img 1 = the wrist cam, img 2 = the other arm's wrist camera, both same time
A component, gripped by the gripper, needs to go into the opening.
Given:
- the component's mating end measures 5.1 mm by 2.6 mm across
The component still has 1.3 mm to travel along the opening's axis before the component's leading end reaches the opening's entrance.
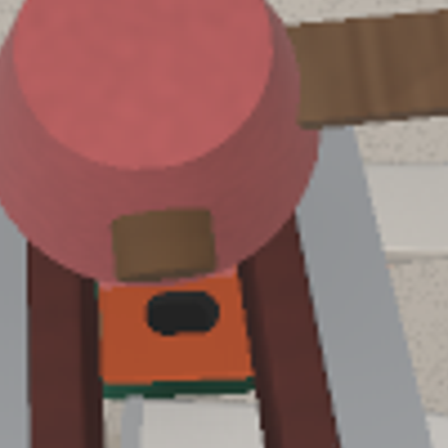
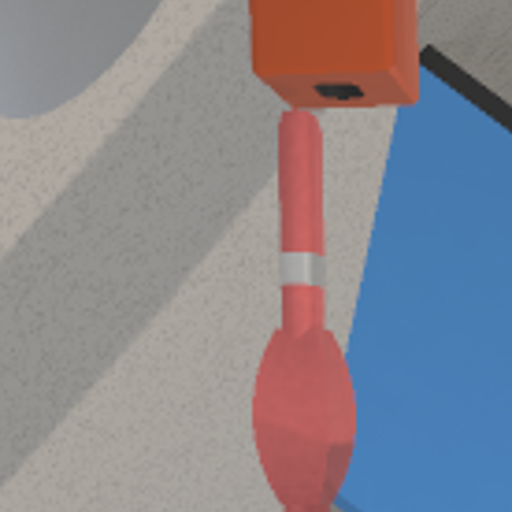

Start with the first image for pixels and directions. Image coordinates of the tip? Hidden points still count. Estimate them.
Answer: (166, 270)
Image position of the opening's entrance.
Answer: (182, 313)
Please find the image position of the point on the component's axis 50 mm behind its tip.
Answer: (153, 140)
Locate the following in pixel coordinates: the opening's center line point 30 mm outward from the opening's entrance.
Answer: (200, 286)
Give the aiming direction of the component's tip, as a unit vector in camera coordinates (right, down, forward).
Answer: [-0.03, 0.24, 0.97]
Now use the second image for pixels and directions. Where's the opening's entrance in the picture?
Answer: (339, 91)
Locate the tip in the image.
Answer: (299, 114)
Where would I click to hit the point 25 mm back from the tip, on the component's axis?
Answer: (306, 455)
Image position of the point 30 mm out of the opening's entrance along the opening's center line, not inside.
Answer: (352, 503)
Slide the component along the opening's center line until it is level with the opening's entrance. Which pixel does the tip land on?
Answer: (299, 95)
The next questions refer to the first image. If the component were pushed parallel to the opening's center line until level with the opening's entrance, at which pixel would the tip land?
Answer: (166, 271)
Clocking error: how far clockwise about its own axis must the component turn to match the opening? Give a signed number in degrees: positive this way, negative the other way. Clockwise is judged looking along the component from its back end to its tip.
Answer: 4
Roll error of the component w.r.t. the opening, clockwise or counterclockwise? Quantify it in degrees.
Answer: counterclockwise, 4°
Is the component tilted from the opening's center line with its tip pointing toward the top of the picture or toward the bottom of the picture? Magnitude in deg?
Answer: down, 1°
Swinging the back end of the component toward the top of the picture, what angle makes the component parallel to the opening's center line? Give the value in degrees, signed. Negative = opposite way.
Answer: -1
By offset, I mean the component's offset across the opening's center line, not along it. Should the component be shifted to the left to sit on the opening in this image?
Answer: No
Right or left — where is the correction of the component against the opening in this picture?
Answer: Right
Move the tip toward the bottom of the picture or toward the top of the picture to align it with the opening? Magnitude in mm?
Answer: down, 3.2 mm
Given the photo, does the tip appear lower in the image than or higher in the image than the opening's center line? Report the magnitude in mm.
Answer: higher, 3.2 mm
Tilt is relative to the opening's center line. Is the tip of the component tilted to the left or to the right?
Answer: The tip is tilted to the right.
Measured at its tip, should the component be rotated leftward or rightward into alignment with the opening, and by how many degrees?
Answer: Leftward, 2°
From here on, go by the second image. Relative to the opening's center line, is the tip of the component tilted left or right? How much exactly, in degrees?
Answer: right, 1°
